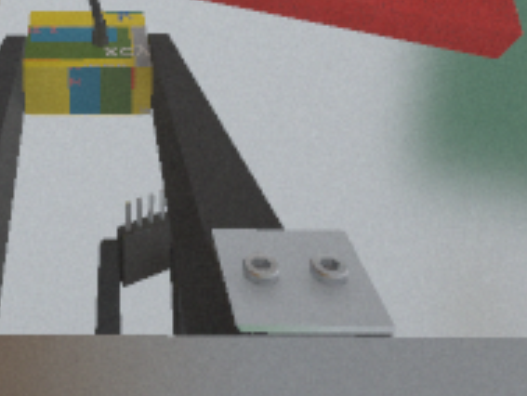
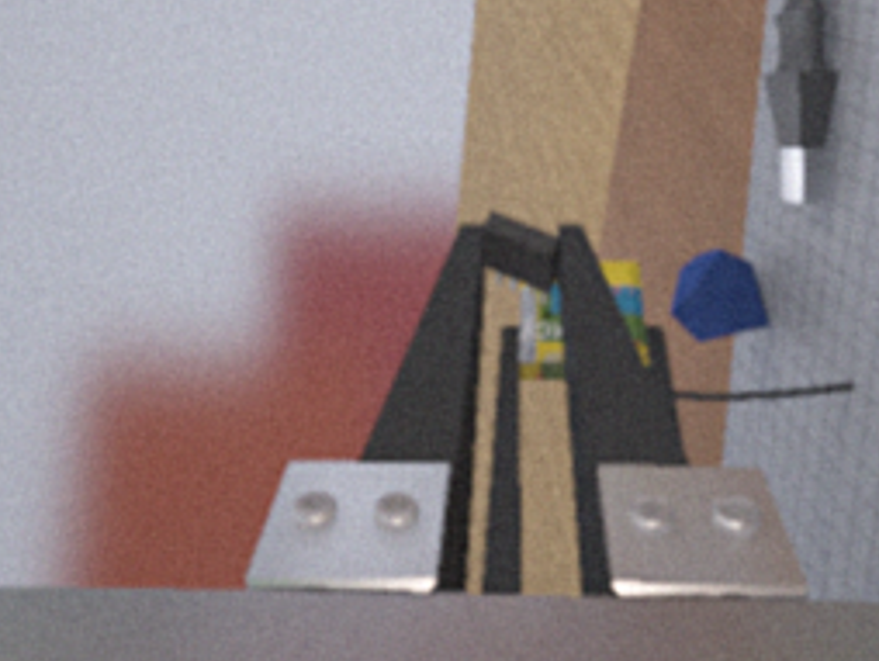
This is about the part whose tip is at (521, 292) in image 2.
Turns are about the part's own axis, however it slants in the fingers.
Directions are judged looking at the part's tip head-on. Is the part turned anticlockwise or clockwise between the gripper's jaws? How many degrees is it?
24 deg anticlockwise
